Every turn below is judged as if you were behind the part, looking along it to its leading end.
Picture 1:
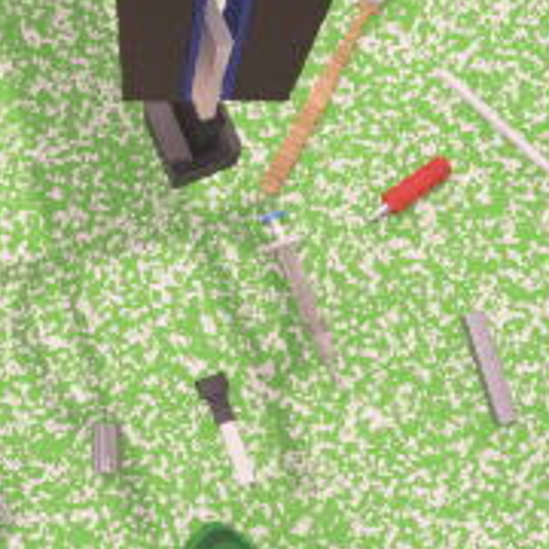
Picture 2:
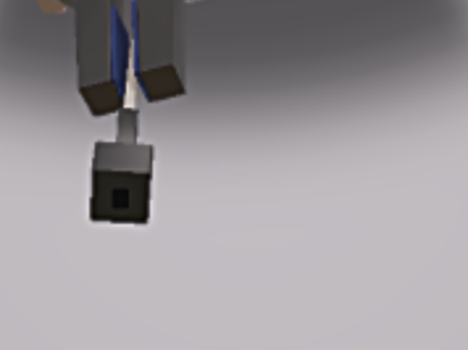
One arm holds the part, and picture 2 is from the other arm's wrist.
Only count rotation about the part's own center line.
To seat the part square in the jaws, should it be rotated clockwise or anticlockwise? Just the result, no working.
Clockwise
